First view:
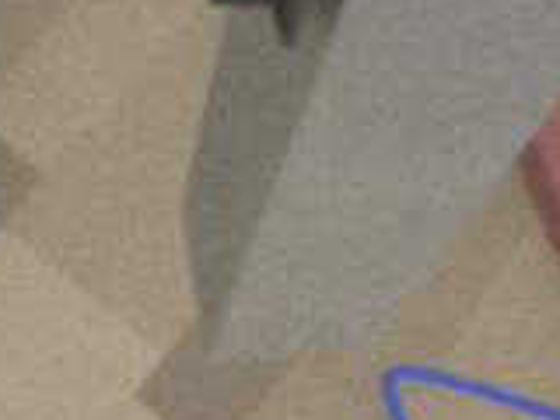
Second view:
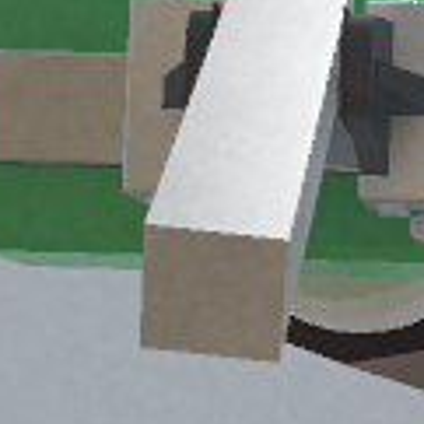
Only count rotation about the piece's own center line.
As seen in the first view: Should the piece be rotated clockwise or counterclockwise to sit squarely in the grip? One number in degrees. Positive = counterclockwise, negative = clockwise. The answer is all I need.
-5.2
